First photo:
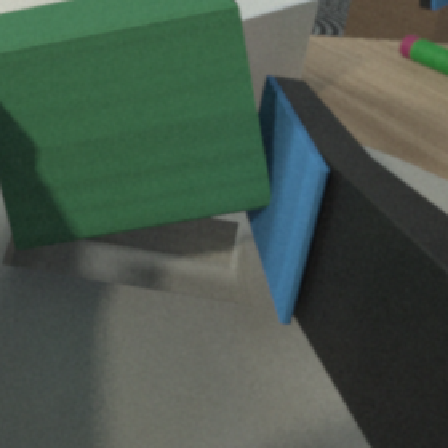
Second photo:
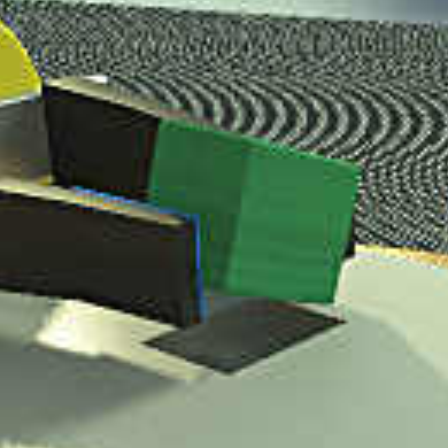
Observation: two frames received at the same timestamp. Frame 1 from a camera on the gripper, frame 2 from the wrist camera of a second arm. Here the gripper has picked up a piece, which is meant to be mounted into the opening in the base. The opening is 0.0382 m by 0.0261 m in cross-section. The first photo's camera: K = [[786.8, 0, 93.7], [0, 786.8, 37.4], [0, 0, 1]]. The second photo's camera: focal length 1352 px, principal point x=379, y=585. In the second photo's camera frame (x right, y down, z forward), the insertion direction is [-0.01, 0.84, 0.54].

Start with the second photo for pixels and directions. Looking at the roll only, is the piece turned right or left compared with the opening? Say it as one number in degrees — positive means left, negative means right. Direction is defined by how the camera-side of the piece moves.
-2
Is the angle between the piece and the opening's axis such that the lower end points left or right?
left
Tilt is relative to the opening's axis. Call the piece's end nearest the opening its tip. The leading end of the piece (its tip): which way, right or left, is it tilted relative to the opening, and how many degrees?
Left, 14°
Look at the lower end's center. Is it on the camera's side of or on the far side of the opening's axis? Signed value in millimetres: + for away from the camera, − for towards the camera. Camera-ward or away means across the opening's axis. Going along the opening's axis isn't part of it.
1.3
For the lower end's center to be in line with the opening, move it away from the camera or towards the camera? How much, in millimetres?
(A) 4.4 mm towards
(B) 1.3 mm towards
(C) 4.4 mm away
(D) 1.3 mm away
B
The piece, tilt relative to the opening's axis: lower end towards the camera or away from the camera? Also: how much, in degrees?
15° towards
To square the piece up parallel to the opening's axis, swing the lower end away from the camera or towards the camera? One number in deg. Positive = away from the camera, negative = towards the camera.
15
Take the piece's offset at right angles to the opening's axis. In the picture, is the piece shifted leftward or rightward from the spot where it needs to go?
It's shifted leftward.
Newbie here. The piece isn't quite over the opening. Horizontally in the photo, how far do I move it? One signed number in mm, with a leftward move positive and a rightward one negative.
-1.4 mm
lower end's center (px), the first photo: x=141, y=193
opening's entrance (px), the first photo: x=131, y=241
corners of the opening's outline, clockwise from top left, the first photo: x=27, y=187, x=239, y=222, x=260, y=307, x=1, y=264
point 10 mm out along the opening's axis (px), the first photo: x=141, y=185
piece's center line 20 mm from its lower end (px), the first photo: x=115, y=73
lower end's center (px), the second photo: x=236, y=287
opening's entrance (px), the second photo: x=245, y=332
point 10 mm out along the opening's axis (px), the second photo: x=243, y=287
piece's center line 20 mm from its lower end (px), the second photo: x=255, y=192
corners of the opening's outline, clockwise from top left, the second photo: x=138, y=343, x=260, y=294, x=348, y=321, x=227, y=375
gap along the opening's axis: 9.6 mm
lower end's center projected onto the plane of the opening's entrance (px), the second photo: x=239, y=330
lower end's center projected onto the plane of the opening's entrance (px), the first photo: x=131, y=247
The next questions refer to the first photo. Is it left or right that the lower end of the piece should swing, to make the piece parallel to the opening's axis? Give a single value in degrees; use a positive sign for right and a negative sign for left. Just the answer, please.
-20
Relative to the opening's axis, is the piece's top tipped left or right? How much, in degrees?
20° left
